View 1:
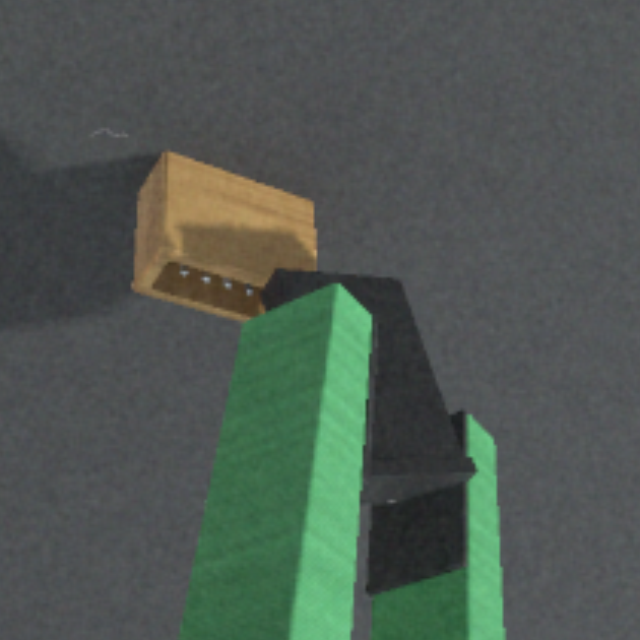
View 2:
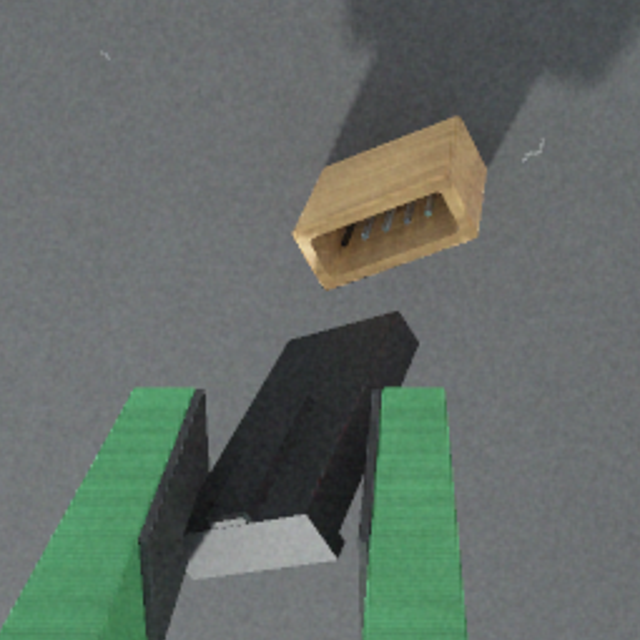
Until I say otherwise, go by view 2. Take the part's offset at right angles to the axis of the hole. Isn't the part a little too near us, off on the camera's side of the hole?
No
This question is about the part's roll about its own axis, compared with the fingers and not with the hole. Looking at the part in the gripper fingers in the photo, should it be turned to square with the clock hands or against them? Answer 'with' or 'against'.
with
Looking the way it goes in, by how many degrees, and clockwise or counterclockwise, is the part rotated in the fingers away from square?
It's rotated 31° counterclockwise away from square.
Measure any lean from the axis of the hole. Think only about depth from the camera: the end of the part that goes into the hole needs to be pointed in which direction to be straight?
Away from the camera
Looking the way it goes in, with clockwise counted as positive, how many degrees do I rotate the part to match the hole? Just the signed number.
+4
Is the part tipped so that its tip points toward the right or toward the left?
Its tip points toward the right.
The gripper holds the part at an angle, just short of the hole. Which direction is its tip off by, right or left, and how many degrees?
Right, 8 degrees
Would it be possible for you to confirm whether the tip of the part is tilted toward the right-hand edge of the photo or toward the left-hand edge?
It is tilted toward the right-hand edge.
